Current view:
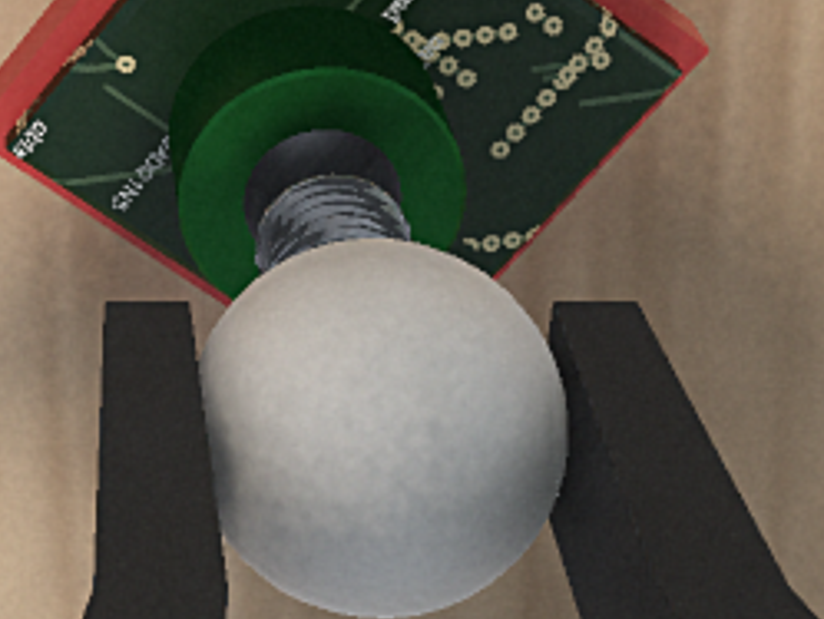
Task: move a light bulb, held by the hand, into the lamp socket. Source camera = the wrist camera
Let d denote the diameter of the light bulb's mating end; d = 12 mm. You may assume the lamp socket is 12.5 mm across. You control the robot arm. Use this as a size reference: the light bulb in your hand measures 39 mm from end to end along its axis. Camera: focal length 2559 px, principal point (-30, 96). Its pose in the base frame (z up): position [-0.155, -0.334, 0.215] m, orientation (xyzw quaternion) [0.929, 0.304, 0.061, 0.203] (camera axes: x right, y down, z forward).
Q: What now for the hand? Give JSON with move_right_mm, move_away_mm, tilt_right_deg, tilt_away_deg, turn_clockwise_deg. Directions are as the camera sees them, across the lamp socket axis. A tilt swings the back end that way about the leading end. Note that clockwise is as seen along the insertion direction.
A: {"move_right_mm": 0.1, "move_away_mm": 0.1, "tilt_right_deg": 0, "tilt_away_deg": 0, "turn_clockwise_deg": 0}
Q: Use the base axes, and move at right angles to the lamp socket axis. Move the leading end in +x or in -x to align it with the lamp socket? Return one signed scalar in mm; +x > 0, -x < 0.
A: 0
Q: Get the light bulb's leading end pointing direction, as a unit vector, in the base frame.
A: [0.01, 0.00, -1.00]
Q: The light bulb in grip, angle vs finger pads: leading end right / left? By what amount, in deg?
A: 1° right
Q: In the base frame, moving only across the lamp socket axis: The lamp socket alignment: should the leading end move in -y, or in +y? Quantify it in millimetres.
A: 0 mm
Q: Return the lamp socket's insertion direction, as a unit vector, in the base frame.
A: [0.00, 0.00, -1.00]
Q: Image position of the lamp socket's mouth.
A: (322, 201)
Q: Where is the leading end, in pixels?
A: (331, 240)
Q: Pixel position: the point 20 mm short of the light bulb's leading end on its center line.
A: (363, 374)
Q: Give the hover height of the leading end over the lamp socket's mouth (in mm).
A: 7
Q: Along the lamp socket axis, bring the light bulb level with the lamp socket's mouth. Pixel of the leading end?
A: (321, 200)
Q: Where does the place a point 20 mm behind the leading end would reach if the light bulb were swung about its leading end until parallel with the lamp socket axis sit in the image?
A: (365, 374)
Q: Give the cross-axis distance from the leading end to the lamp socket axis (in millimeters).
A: 0
